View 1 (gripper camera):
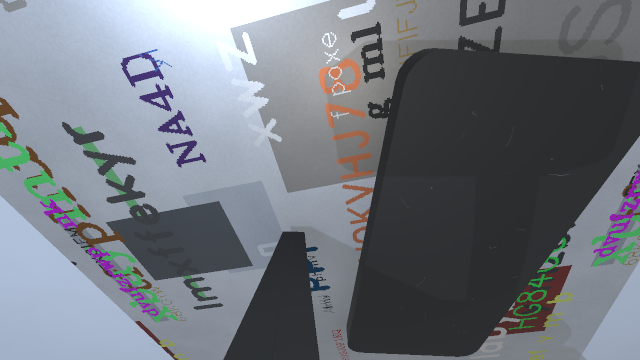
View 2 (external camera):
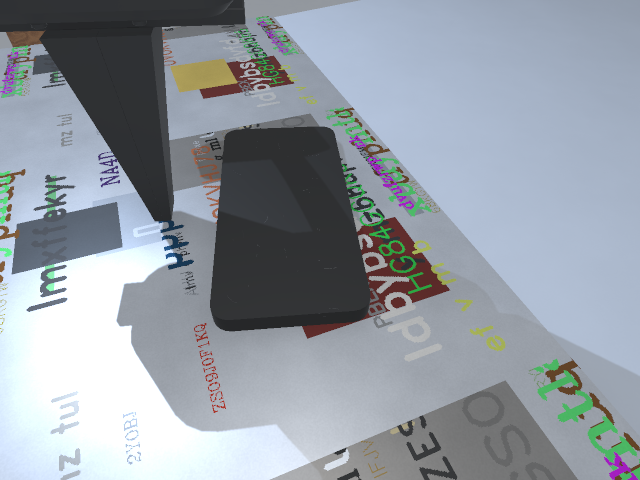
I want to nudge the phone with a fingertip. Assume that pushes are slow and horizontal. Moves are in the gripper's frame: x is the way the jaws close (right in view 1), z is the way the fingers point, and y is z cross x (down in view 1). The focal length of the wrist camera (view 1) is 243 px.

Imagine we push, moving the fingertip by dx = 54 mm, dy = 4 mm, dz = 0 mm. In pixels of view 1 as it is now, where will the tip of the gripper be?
(421, 253)

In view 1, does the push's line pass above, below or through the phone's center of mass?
Through it

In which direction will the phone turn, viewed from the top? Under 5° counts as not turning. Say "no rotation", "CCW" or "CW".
no rotation

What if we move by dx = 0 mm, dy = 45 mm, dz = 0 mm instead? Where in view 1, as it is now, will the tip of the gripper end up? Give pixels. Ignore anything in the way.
(297, 307)

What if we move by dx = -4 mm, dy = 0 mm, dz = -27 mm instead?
(272, 304)
